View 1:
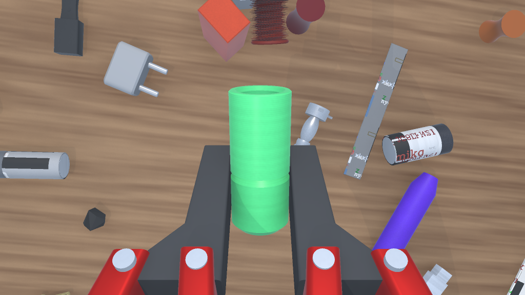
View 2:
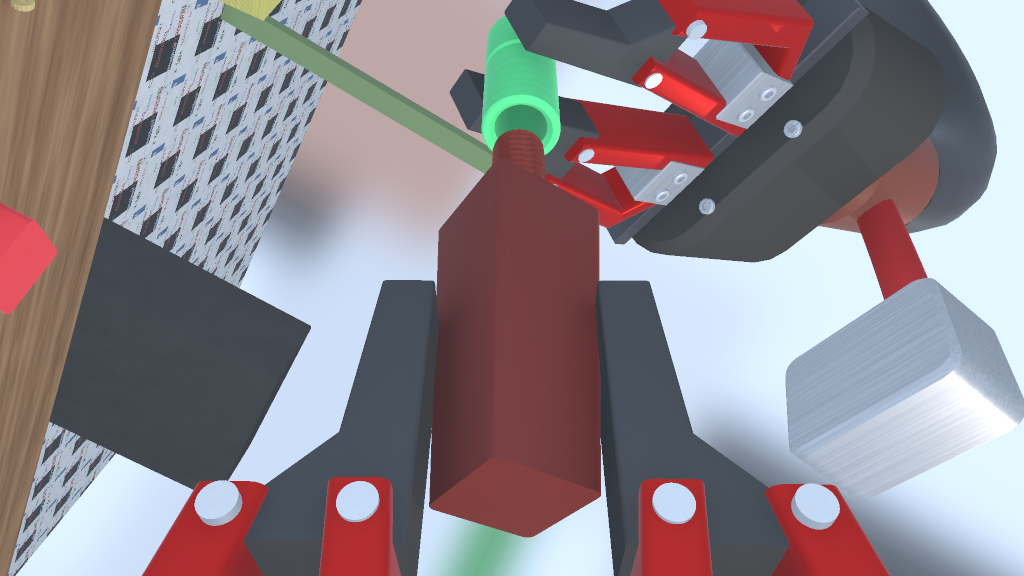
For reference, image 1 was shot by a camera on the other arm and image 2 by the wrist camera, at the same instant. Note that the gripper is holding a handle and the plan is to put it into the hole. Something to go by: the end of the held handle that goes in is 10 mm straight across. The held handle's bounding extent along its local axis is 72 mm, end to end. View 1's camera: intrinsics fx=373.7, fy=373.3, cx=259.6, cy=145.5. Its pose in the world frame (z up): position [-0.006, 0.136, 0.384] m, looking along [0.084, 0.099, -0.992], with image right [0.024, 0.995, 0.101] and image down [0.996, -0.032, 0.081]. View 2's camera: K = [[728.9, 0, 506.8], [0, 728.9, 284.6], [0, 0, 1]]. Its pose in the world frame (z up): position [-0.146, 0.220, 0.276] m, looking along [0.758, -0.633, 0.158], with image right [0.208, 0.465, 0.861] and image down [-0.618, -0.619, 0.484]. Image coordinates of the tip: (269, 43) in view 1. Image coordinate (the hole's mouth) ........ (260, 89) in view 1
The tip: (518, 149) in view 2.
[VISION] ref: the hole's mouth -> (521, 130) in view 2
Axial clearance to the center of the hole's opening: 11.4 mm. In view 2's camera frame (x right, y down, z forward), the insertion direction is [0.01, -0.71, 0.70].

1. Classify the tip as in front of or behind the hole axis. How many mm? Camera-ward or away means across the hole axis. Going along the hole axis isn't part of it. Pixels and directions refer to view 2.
3 mm in front

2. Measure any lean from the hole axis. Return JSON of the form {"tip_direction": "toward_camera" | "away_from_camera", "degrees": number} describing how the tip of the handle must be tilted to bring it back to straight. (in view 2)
{"tip_direction": "away_from_camera", "degrees": 2.1}

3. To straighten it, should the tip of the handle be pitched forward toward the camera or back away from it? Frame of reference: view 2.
The tip should be pitched back away from the camera.

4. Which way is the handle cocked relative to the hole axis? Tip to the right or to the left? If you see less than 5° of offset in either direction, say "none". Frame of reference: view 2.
none
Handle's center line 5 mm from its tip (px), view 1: (269, 22)
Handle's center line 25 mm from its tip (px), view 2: (517, 239)
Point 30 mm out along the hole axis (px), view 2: (521, 225)
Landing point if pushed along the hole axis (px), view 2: (518, 116)
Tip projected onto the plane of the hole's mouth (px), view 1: (269, 88)

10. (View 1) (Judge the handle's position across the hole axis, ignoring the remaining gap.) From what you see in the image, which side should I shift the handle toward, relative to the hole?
The left
